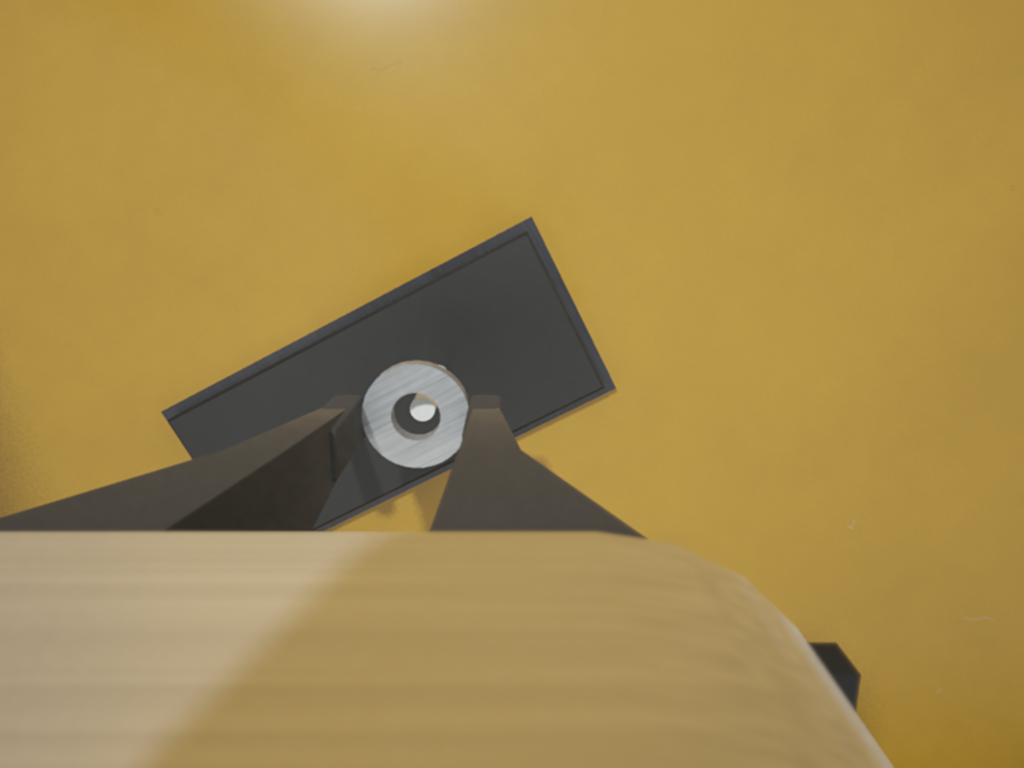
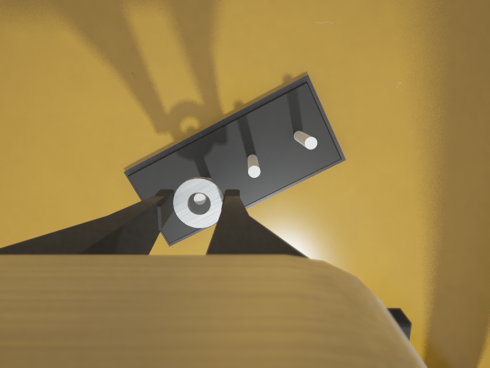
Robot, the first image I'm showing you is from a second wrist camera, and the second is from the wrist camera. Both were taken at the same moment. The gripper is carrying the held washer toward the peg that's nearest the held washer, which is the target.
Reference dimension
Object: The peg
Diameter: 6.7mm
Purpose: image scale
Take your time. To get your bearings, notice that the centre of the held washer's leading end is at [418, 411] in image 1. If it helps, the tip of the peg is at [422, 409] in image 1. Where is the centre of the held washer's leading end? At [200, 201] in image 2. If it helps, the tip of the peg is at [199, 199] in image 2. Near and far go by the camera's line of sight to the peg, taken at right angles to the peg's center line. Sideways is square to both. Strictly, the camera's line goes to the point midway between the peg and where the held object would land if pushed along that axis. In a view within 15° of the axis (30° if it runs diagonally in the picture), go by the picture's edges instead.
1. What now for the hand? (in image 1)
It's lined up and straight, so guide it straight on.
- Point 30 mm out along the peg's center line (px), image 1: [405, 444]
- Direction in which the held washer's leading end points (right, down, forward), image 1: [0.00, -0.24, 0.97]
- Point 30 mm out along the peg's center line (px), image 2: [191, 216]
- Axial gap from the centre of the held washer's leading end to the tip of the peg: 0.33 cm
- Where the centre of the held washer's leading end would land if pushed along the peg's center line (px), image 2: [201, 199]
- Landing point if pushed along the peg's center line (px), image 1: [419, 408]
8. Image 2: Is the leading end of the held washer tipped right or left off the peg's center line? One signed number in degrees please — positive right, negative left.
0
